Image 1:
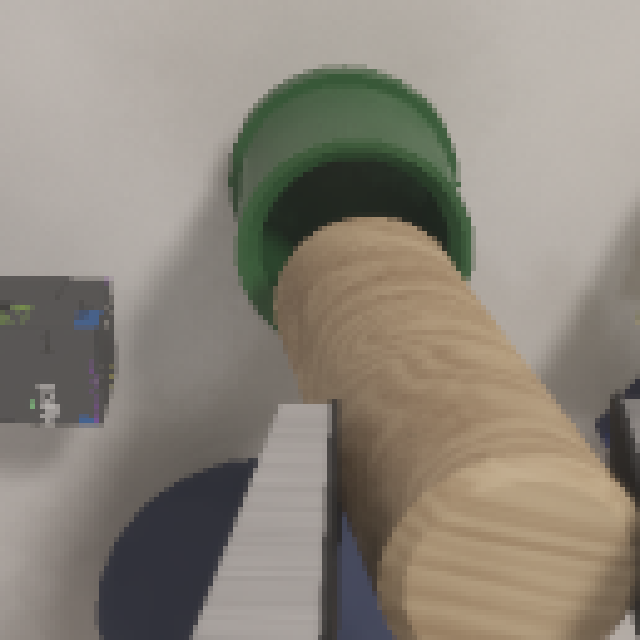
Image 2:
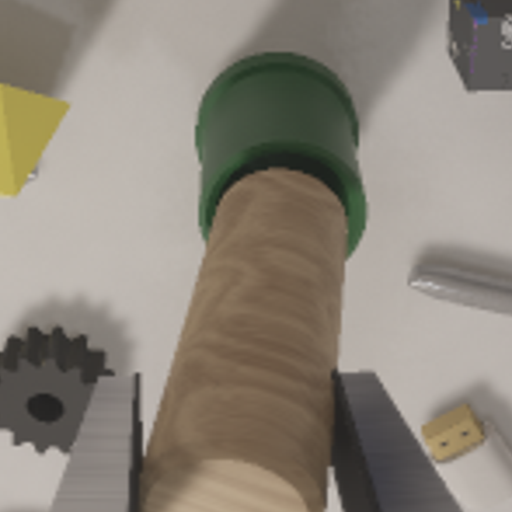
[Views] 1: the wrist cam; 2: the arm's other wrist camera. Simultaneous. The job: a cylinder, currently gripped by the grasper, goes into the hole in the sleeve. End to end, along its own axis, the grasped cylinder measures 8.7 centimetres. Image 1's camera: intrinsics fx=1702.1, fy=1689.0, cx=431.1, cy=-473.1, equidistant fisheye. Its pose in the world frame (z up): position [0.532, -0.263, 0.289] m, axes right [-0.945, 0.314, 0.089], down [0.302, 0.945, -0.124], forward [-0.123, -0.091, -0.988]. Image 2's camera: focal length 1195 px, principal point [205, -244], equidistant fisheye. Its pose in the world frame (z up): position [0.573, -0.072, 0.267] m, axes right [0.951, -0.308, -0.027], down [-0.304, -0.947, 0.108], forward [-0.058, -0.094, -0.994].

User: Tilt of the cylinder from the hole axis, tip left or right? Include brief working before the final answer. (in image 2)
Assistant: Tip at [281, 222]
50 mm back along its center line: [255, 366]
If it were straight, that would be at [291, 368]
The difference has a component of 35.4 px left
At about 6.34 px/mm, that's 35.4 / 6.34 = 5.6 mm
Its rear end leans asin(5.6 / 50) = 6° that way, so its tip points right
Answer: right

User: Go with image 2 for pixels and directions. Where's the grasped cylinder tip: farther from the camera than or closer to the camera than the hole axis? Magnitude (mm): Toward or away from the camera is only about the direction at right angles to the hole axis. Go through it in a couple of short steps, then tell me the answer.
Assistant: Image 2: tip at [281, 222], hole at [283, 216]
Image 1: tip at [364, 298], hole at [355, 251]
Let g be the gap along the axis, d the offset away from image 2's camera, and s the offset to the right in image 2
s ≈ -0.4 mm
In image 2 it looks 1.3 mm out along the axis: 0.47 g + 0.88 d = 1.3
In image 1 it looks 6.9 mm out along the axis: 0.3 g - 0.95 d - 0.05 s = 6.9
Solving: g = 10.3 mm, d = -4.0 mm
Answer: closer, 4.0 mm
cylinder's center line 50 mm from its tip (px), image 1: [437, 434]
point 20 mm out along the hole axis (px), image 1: [362, 294]
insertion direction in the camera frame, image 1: [-0.09, 0.12, 0.99]
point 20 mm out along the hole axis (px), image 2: [286, 264]
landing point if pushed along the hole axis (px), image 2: [280, 199]
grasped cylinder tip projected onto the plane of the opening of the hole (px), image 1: [361, 276]
